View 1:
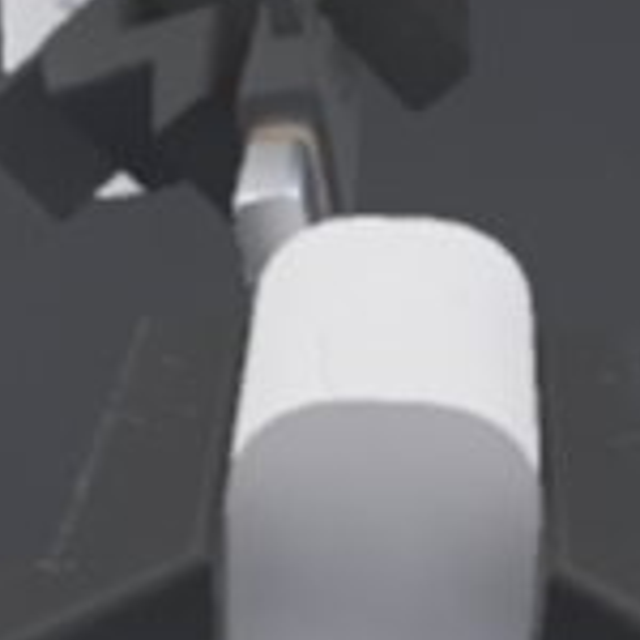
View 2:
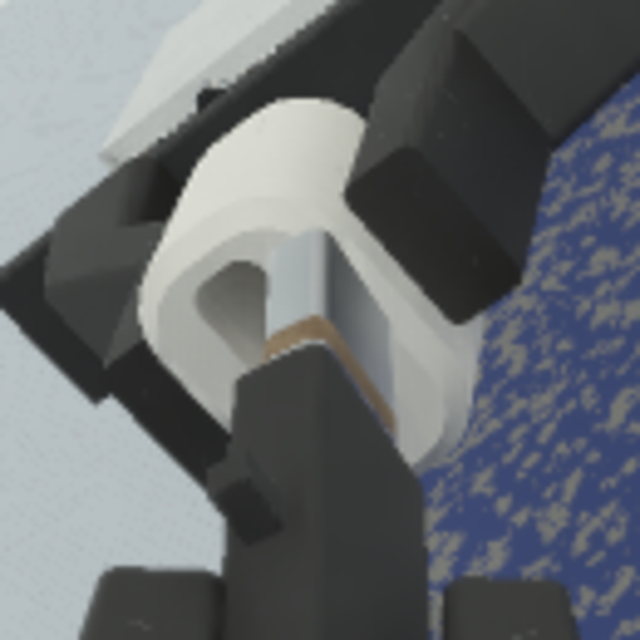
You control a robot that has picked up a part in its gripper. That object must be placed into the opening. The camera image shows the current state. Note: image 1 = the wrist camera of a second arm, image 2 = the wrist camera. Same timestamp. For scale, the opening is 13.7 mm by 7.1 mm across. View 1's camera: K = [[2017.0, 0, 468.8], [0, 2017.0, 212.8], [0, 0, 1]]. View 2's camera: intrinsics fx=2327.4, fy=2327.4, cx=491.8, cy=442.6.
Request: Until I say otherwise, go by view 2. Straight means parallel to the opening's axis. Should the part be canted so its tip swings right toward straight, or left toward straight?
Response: Right
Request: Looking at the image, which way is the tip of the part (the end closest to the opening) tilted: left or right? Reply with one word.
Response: left
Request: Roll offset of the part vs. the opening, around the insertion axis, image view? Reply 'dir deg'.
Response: cw 11
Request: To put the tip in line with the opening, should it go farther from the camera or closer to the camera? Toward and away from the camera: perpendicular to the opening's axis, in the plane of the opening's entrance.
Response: Farther
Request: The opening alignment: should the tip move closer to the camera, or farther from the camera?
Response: Farther
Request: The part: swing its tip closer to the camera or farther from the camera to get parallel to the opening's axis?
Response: Farther
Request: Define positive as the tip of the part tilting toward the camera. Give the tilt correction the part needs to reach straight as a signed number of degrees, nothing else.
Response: -5
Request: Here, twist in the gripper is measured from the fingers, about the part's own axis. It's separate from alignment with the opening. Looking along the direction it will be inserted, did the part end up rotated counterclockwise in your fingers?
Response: Yes
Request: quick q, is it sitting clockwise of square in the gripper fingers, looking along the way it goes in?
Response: no
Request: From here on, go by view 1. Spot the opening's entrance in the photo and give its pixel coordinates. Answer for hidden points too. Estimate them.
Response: (394, 326)
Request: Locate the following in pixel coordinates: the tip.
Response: (279, 265)
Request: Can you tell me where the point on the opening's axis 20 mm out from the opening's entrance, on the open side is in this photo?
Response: (401, 196)
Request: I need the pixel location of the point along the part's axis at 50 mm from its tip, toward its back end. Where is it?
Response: (309, 80)
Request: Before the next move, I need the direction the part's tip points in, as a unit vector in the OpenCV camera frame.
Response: [0.03, 0.35, -0.94]
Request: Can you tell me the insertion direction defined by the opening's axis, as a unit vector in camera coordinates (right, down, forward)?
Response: [0.00, 0.50, -0.87]
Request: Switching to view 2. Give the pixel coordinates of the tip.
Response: (331, 291)
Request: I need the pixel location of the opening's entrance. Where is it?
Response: (269, 333)
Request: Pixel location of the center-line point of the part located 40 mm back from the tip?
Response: (329, 617)
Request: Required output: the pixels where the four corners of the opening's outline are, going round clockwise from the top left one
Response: (182, 297), (245, 250), (354, 369), (291, 414)
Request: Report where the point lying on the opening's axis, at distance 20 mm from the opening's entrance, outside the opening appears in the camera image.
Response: (229, 451)
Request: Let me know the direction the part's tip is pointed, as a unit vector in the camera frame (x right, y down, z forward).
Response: [-0.05, -0.59, 0.81]
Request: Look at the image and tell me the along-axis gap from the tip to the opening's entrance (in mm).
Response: 5.9 mm
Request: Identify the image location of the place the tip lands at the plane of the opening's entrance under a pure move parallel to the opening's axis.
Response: (340, 260)
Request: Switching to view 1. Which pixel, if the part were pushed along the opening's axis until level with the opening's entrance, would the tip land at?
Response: (273, 305)
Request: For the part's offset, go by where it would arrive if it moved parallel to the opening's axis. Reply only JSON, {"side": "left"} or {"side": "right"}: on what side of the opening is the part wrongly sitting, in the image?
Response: {"side": "left"}
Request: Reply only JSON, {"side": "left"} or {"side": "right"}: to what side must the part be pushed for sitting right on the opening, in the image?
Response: {"side": "right"}
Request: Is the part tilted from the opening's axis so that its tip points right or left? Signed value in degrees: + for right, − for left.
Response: 0
